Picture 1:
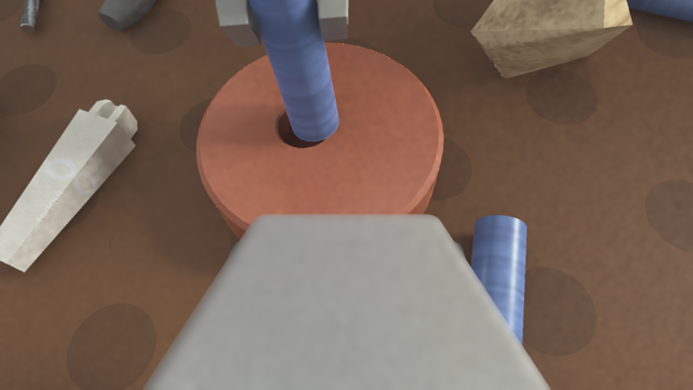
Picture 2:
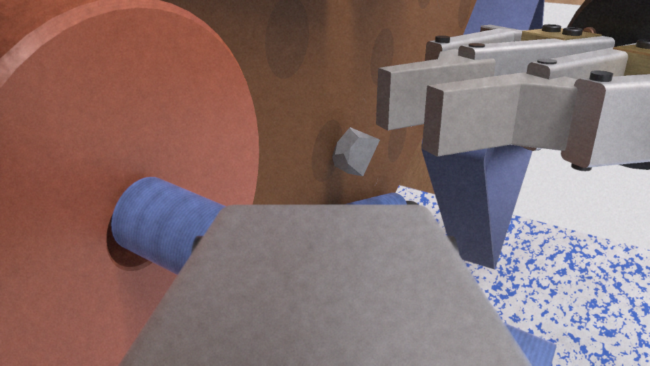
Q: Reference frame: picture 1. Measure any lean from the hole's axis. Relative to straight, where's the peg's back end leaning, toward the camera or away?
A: It's leaning away from the camera.

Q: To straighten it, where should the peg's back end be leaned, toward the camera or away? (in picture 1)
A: It should be leaned toward the camera.

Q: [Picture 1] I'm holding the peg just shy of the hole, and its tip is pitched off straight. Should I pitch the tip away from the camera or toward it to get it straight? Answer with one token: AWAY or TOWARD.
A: AWAY

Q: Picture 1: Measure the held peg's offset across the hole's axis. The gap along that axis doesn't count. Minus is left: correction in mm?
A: -3 mm

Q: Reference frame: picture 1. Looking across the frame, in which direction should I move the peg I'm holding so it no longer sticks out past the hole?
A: To the left.

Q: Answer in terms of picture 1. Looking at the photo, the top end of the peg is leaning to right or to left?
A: left

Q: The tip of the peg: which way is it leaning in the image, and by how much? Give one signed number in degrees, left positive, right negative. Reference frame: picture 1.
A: -3°

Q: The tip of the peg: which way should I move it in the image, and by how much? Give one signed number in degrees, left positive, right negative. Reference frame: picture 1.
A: 3°
